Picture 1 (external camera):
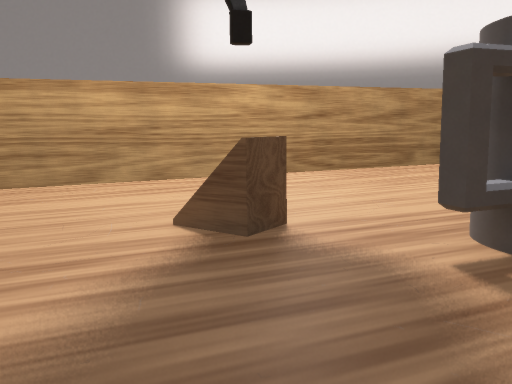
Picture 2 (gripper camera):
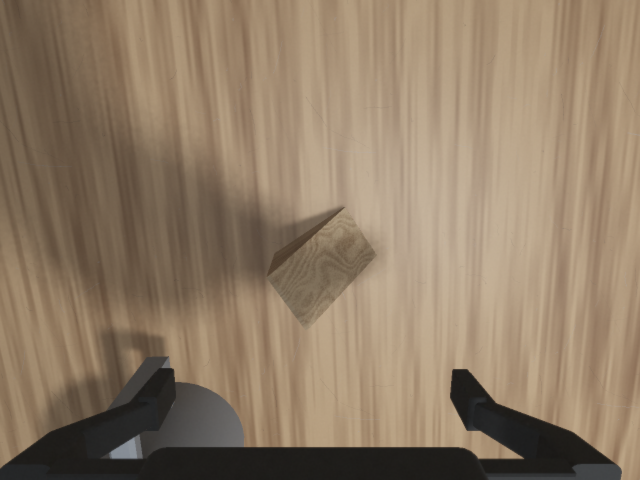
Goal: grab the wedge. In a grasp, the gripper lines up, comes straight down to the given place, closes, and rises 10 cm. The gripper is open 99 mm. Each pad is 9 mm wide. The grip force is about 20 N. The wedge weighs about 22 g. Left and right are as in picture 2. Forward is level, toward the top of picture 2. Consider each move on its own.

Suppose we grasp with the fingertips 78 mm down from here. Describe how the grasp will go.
It slips out as the fingers close.

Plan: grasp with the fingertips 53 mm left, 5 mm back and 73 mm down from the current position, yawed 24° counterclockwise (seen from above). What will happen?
A finger hits the wedge on the way in.
